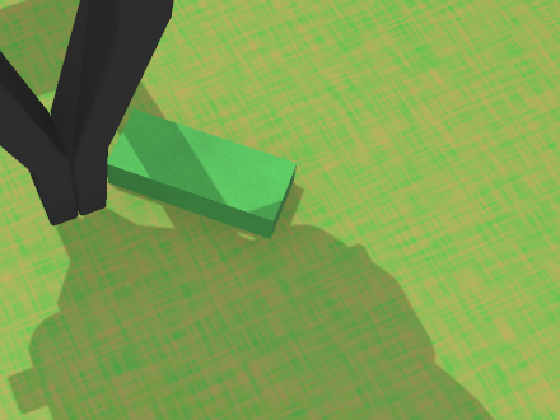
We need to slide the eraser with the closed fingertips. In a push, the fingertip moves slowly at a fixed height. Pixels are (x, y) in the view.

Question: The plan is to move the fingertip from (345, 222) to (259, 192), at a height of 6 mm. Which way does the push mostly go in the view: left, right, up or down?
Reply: left

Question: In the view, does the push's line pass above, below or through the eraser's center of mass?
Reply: Through it

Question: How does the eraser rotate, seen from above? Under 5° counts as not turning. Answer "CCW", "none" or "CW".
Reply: none
